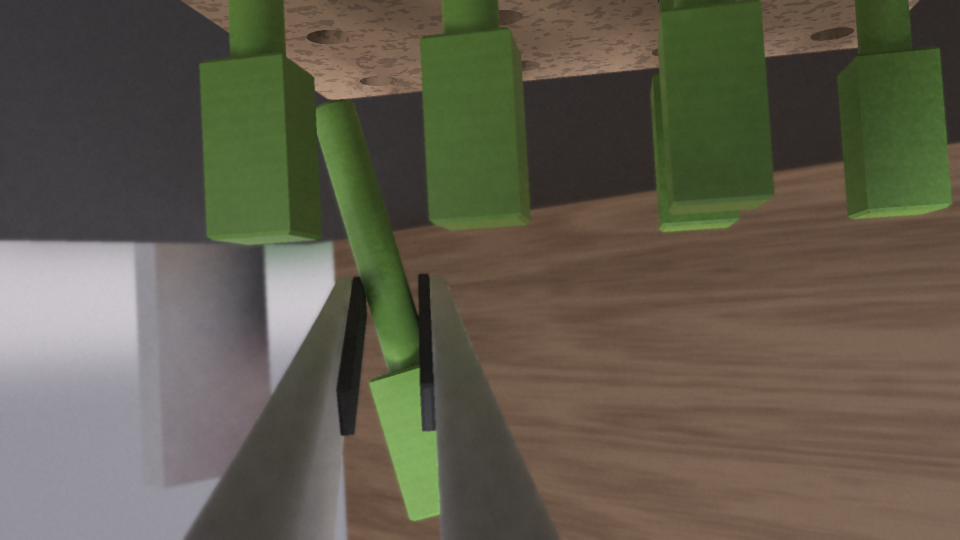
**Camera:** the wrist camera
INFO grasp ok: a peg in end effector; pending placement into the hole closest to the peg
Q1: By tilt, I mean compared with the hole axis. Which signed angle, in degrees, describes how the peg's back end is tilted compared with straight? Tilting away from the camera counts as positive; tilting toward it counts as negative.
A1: -3°
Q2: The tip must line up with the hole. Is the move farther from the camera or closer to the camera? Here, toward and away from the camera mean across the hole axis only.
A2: Farther
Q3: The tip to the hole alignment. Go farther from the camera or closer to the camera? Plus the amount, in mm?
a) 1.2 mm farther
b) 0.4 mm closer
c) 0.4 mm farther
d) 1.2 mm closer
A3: a
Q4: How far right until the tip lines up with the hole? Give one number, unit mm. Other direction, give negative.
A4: 0.1
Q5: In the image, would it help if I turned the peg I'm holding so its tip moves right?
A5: Yes
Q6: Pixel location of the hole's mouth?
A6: [329, 37]
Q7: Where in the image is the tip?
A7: [331, 106]
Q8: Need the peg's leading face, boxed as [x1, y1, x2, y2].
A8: [313, 99, 350, 113]
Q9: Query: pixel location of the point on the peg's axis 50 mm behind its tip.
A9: [422, 406]
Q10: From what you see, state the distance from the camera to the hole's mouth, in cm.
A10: 14.3 cm
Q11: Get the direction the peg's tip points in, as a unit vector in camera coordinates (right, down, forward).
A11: [-0.29, -0.95, 0.05]
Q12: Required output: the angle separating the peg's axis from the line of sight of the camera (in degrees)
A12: 74°
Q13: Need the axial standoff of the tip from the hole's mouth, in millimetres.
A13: 11.6 mm
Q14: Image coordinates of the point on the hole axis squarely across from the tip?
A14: [332, 108]
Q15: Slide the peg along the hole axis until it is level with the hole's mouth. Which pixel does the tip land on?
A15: [328, 34]
